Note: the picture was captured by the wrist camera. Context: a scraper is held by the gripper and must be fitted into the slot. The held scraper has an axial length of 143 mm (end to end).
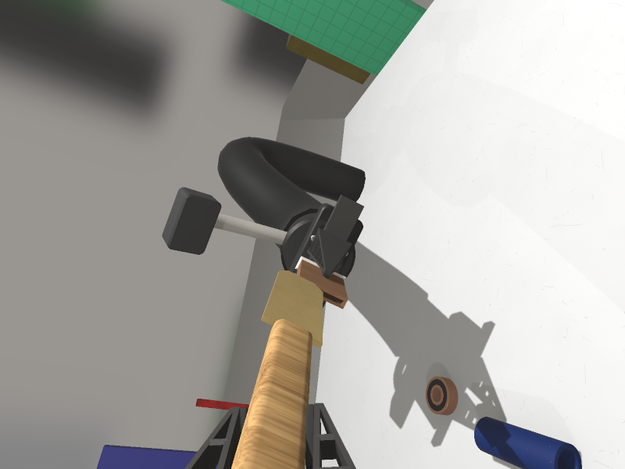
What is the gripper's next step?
Tilt the scraper's rear end 3° closer to the camera, pivoting on its tip. Shift the scraper 12.2 mm right and 9.3 mm farther from the camera. Then slide it straight in.

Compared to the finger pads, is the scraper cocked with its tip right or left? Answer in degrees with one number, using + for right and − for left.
0

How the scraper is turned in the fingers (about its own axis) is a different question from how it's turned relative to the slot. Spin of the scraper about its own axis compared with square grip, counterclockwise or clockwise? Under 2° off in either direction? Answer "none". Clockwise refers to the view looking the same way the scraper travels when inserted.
Clockwise

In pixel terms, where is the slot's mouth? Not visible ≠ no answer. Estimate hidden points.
(321, 293)

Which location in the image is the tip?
(301, 277)

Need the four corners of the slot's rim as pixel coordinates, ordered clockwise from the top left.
(300, 280), (343, 300), (341, 305), (298, 285)

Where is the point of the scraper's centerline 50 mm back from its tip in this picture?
(295, 314)

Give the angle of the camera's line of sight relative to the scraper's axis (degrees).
20°

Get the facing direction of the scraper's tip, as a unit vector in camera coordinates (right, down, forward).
[0.00, -0.23, 0.97]

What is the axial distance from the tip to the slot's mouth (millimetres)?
1.3 mm

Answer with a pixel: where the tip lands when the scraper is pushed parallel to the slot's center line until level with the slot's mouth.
(301, 277)
